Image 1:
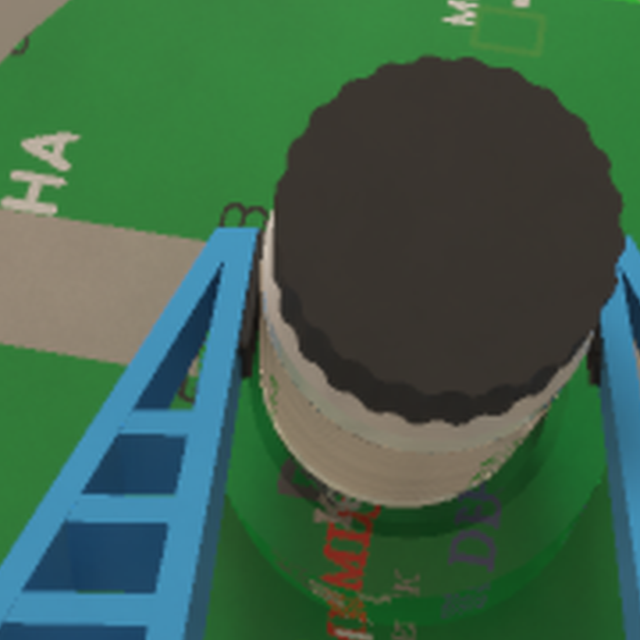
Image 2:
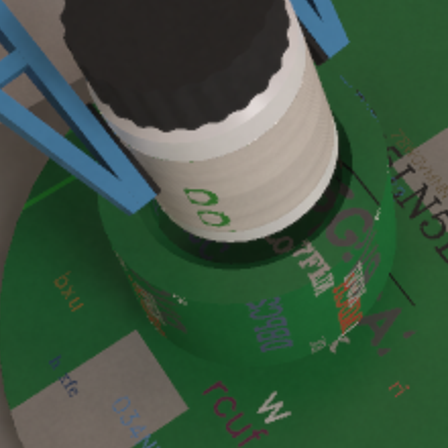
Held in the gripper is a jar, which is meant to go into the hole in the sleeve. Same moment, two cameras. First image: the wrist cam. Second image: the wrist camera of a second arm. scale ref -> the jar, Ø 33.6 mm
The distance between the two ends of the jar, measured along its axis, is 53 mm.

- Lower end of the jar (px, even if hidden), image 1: [400, 362]
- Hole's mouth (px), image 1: [409, 368]
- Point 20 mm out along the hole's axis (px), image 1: [409, 320]
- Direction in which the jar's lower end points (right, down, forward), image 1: [-0.10, 0.49, 0.87]
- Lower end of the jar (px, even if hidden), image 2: [246, 158]
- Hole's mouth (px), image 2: [243, 170]
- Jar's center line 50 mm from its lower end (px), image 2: [173, 9]
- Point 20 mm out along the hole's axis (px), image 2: [227, 111]
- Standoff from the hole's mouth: 2.7 mm
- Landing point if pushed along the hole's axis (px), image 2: [248, 166]
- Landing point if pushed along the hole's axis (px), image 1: [400, 368]
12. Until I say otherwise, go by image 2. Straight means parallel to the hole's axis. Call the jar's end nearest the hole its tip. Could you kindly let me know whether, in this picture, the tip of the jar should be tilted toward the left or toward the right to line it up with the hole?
The tip should be tilted toward the left.
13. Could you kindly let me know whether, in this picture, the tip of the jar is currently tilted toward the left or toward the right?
The tip is tilted toward the right.
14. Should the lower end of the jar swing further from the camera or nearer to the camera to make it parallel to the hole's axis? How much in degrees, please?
Nearer, 2°
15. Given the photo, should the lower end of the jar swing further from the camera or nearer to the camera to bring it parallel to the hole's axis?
Nearer
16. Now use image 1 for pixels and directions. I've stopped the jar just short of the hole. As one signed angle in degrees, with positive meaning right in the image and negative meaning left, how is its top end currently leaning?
5°
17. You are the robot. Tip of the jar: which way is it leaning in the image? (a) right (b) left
b
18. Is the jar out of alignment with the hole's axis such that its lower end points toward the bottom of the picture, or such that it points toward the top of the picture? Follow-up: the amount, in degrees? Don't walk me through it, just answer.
Up, 1°
